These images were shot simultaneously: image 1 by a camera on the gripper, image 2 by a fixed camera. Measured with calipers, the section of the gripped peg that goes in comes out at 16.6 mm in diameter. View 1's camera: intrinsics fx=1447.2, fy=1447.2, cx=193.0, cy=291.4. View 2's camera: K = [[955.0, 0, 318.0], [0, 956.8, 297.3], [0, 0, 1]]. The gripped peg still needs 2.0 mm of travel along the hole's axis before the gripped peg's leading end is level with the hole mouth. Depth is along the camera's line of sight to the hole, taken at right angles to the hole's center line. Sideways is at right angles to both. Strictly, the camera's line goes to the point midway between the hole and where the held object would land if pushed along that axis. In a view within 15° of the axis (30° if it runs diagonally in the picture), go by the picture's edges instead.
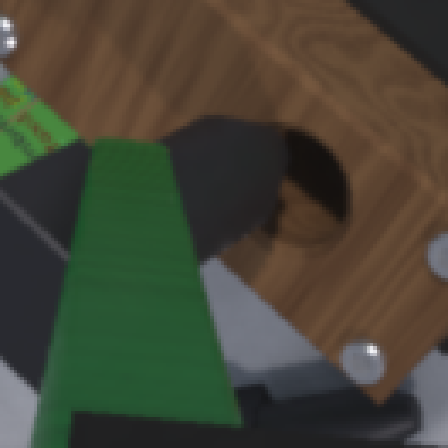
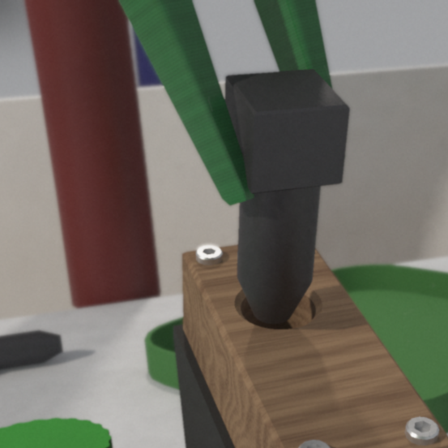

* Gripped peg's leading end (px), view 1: [262, 152]
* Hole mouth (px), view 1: [287, 192]
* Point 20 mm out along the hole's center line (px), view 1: [212, 242]
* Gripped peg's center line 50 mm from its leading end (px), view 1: [34, 288]
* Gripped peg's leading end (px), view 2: [272, 312]
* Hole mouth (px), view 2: [278, 303]
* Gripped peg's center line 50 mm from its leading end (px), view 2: [285, 103]
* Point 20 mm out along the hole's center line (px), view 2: [282, 228]
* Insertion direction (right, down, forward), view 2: [-0.06, 0.83, 0.56]
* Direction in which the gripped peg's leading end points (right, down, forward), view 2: [-0.08, 0.82, 0.57]
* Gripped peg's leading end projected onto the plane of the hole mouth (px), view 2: [272, 319]
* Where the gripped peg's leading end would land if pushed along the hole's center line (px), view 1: [269, 148]
